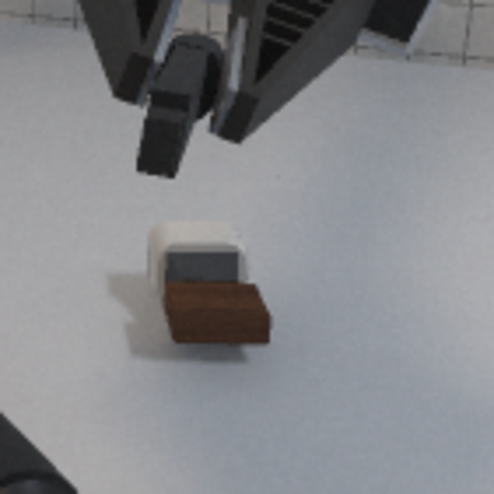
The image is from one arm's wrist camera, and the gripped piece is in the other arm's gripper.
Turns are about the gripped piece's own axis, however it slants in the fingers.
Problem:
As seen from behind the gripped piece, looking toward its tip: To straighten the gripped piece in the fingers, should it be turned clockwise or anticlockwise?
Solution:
Anticlockwise
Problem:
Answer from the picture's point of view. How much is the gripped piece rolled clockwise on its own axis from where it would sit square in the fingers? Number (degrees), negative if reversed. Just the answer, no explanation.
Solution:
-12
